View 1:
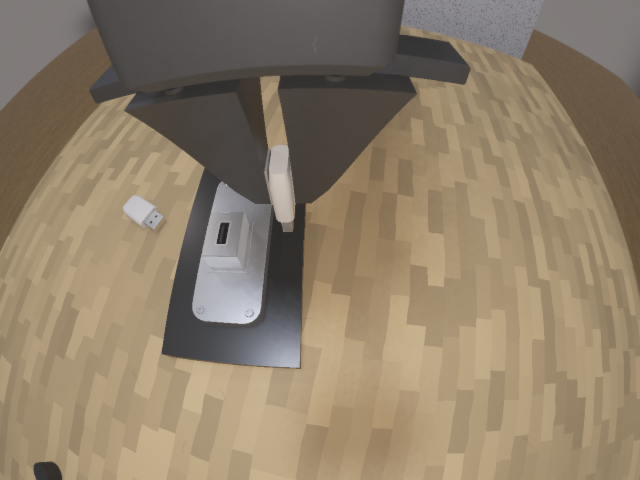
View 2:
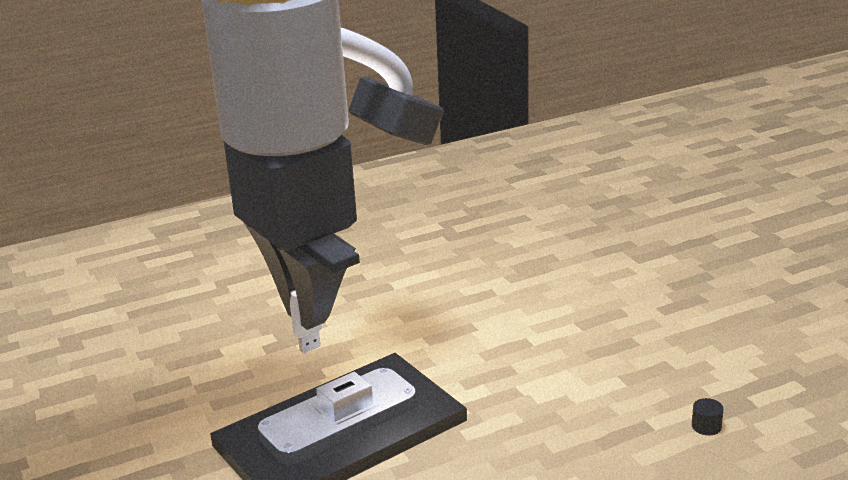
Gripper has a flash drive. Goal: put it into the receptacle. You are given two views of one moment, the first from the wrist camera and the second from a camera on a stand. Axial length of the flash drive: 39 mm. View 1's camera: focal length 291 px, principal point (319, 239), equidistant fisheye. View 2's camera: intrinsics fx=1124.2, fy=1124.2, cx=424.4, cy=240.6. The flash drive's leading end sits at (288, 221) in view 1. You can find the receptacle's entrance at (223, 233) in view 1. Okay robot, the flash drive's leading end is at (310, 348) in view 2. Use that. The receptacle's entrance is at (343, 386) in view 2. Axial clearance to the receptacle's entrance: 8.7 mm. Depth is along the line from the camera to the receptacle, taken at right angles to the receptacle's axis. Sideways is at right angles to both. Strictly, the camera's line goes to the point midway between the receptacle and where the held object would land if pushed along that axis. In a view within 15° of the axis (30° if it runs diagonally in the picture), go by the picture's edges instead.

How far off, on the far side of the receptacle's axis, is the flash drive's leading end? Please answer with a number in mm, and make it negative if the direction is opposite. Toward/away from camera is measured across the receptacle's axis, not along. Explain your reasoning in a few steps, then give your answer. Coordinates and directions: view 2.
View 2: lower end at (310, 348), receptacle at (343, 386)
View 1: lower end at (288, 221), receptacle at (223, 233)
Let g be the gap along the axis, d the offset away from view 2's camera, and s the offset to the right in view 2
s ≈ -16.9 mm
In view 2 it looks 24.0 mm out along the axis: 0.81 g + 0.58 d + 0.01 s = 24.0
In view 1 it looks -9.5 mm out along the axis: 0.58 g - 0.72 d - 0.38 s = -9.5
Solving: g = 8.9 mm, d = 29.3 mm
Answer: 29.3

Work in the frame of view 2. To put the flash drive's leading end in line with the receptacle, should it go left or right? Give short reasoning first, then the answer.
Lower end at (310, 348), receptacle at (343, 386)
Gap along the axis ≈ 8.7 mm
Pushed straight in, it lands at (311, 361)
Its miss has a component of 29.5 px left
Scale that way ≈ 1.74 px/mm
Offset = 29.5 / 1.74 = 17.0 mm
Answer: Right

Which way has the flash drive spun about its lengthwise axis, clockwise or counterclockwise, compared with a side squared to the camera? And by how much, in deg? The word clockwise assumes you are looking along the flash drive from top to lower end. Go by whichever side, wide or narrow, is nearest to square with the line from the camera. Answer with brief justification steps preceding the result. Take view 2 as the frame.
Across its lower end, its midline runs from (301, 352) to (318, 345)
Square to the camera, that would run from (299, 349) to (320, 347)
So it's rolled about 28° counterclockwise
Answer: Counterclockwise, 28 degrees
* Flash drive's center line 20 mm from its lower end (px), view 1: (284, 193)
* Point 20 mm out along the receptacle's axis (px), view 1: (210, 209)
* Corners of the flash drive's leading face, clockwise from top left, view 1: (284, 210), (294, 210), (293, 232), (283, 232)
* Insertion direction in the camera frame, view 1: [0.00, 0.49, 0.87]
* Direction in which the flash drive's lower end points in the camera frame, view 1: [0.00, 0.49, 0.87]
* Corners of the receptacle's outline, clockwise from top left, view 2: (332, 388), (350, 380), (355, 384), (336, 392)
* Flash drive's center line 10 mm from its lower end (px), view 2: (308, 334)
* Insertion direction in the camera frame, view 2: [0.04, 0.88, 0.48]
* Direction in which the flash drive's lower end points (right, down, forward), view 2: [0.04, 0.88, 0.48]
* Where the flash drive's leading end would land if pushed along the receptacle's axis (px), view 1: (290, 231)
